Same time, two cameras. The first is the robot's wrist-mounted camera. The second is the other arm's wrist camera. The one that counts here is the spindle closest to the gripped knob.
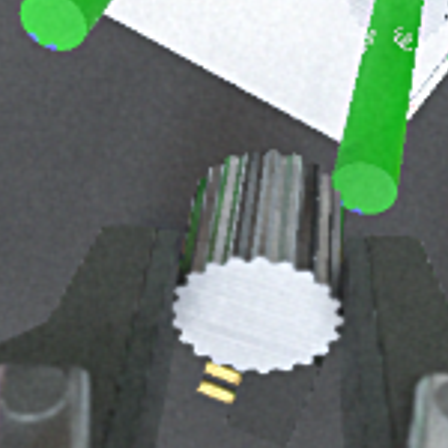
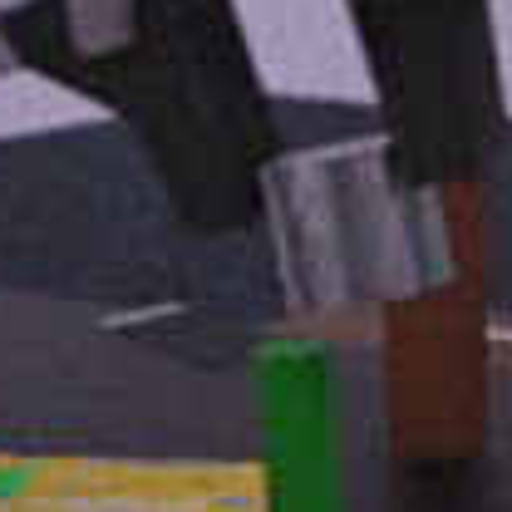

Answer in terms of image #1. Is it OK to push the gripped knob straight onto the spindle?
No. Swing the gripped knob's back end 8.1 degrees to the left, pivoting on its leading end. Move the gripped knob 10 mm to the right. Then slide it straight on.
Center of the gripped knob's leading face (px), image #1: (269, 207)
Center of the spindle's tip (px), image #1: (363, 188)
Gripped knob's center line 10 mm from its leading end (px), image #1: (260, 278)
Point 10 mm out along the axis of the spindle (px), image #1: (351, 252)
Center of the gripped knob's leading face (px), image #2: (371, 291)
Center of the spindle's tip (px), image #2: (289, 348)
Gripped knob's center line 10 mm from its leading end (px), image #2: (351, 195)
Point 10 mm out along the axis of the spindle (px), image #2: (281, 255)
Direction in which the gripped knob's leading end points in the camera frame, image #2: [0.21, 0.97, 0.11]
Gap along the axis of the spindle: 6 mm
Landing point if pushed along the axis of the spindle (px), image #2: (375, 352)
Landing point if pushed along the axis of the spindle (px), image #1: (281, 168)
